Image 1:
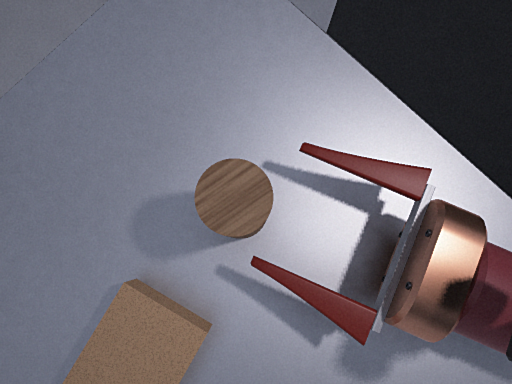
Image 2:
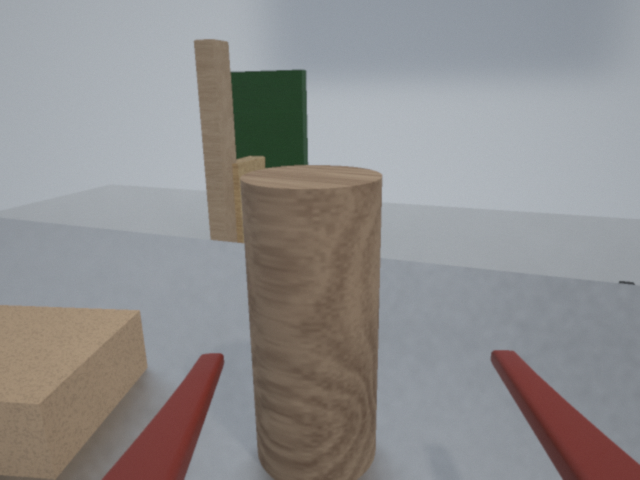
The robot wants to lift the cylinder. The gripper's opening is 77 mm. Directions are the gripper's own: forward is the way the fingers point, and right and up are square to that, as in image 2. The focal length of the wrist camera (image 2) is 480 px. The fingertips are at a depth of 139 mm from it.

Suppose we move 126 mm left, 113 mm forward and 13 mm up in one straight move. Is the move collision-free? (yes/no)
no

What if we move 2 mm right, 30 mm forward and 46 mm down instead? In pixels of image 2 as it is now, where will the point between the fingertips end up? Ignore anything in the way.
(355, 424)

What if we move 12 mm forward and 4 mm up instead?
(354, 327)

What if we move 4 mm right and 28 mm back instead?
(381, 421)
